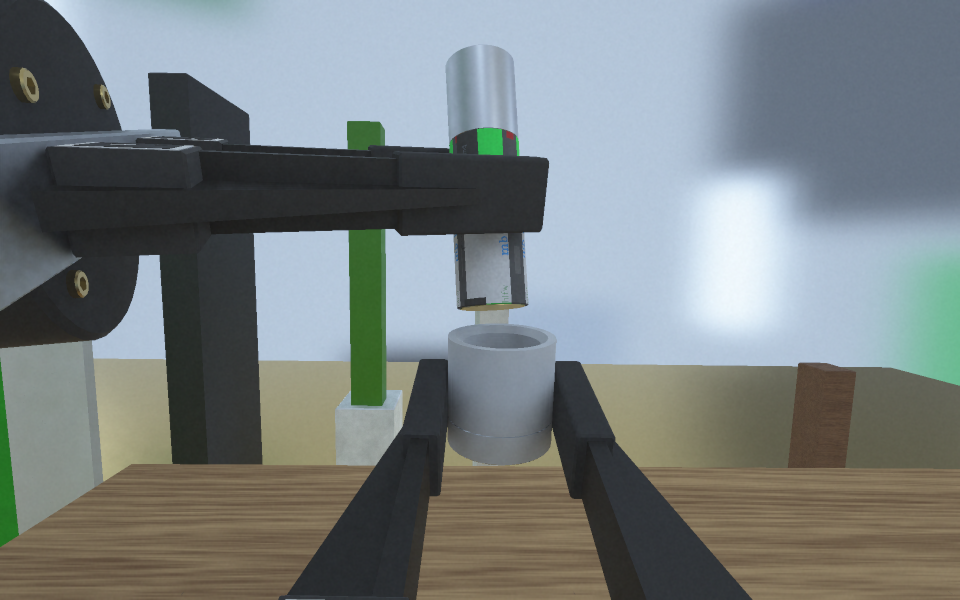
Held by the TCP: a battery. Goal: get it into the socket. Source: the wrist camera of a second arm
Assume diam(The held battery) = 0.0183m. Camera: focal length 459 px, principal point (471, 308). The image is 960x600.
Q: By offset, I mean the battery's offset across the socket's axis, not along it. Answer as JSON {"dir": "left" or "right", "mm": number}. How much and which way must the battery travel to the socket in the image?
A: {"dir": "right", "mm": 2.5}

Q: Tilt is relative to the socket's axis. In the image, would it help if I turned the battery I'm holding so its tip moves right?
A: No

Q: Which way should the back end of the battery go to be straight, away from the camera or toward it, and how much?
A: Toward the camera, 16 degrees.
